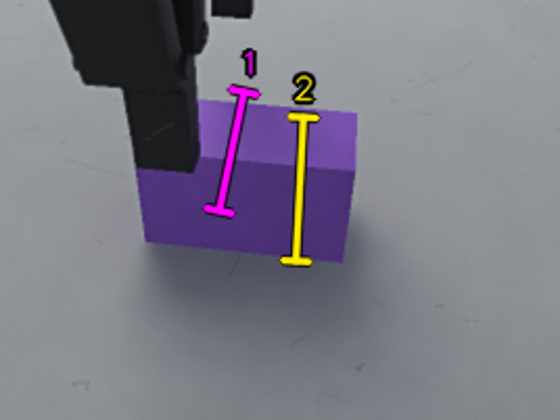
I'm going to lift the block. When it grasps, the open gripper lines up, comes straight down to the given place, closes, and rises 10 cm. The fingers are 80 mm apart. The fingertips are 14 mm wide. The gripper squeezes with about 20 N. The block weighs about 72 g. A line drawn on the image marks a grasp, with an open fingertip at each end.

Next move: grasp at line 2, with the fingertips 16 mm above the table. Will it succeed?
Yes
